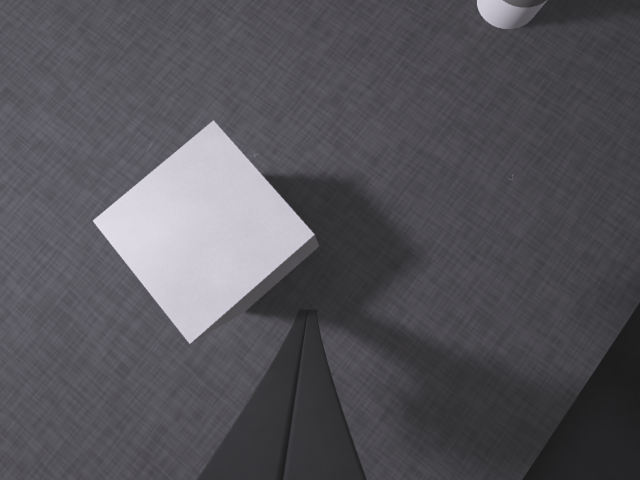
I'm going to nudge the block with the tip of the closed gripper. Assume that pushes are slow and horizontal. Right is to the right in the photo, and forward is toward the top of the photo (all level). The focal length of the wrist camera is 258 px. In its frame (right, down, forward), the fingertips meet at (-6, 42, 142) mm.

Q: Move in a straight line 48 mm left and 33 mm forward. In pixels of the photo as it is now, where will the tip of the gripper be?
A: (224, 257)

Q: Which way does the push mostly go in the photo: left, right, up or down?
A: left

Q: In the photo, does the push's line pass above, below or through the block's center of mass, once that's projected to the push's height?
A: Below it

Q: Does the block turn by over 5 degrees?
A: Yes
